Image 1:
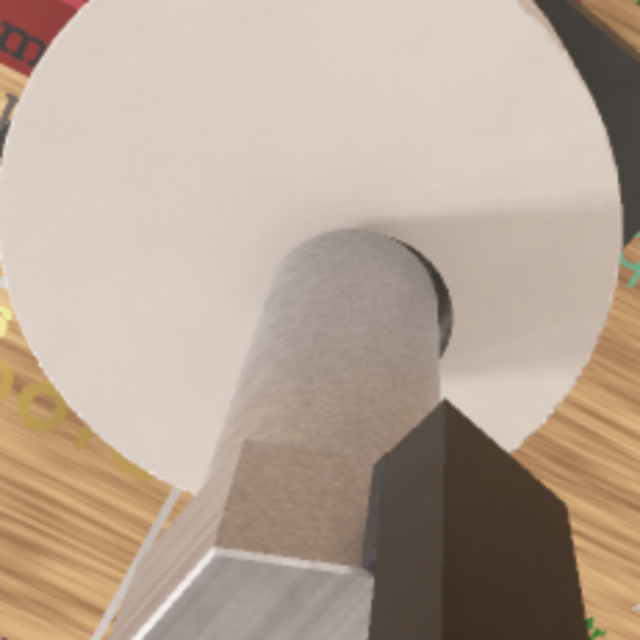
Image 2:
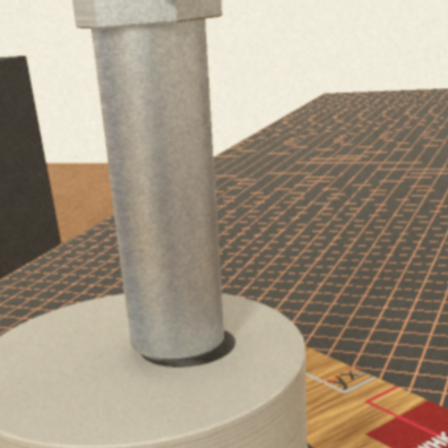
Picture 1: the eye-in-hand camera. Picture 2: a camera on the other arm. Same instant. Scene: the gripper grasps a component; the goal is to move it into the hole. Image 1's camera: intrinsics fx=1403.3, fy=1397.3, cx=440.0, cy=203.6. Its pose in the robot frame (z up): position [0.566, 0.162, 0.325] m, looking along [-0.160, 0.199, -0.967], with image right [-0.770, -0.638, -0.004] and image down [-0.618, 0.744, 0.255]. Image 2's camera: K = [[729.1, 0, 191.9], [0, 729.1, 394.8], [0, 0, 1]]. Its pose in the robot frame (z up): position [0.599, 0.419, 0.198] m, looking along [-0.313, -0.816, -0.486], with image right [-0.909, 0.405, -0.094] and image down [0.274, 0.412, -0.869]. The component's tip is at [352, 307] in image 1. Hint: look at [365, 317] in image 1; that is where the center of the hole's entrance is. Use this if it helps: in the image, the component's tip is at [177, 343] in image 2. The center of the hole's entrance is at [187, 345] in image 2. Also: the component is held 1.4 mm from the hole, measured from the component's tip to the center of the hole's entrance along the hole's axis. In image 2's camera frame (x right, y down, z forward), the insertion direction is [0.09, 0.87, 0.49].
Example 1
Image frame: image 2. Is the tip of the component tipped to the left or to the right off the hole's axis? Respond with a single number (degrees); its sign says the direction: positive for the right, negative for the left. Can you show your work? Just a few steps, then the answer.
Tip at [177, 343]
50 mm back along its center line: [162, 175]
If it were straight, that would be at [158, 176]
The difference has a component of 3.7 px to the right
At about 3.7 px/mm, that's 3.7 / 3.7 = 1.0 mm
Its rear end leans asin(1.0 / 50) = 1° that way, so its tip points to the left
Answer: -1
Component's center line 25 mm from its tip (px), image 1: [343, 364]
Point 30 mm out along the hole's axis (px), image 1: [353, 385]
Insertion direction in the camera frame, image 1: [0.00, -0.26, 0.97]
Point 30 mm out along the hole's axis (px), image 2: [177, 250]
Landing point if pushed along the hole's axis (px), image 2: [178, 347]
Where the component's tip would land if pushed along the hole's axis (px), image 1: [352, 304]
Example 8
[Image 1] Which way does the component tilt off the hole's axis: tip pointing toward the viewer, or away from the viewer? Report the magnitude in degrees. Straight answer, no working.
1° toward
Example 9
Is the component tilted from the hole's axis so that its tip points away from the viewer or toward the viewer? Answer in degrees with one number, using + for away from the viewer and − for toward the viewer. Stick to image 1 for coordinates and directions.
-1
